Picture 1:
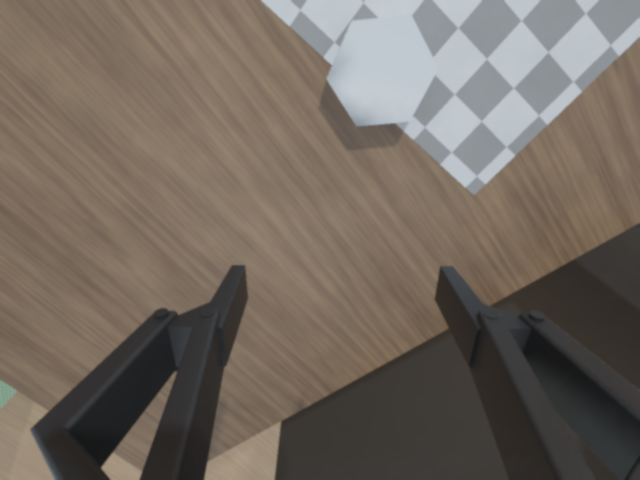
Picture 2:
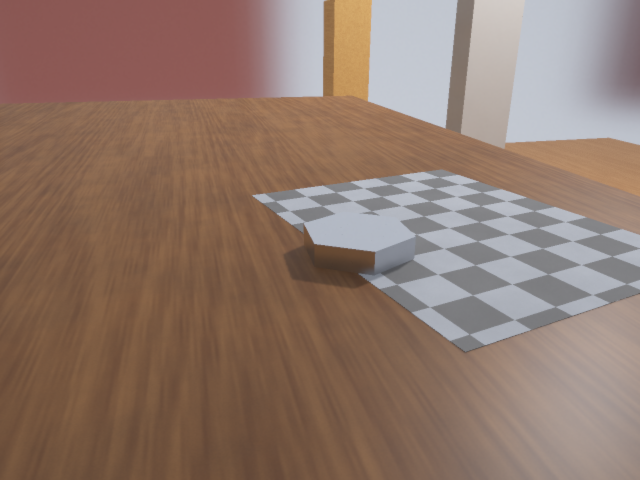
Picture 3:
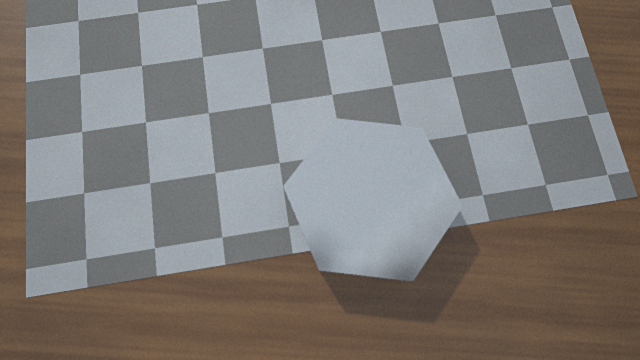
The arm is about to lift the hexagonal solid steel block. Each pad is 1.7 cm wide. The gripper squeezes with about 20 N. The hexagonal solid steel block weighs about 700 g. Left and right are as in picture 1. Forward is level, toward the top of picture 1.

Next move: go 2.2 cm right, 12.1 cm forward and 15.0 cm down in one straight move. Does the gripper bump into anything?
No
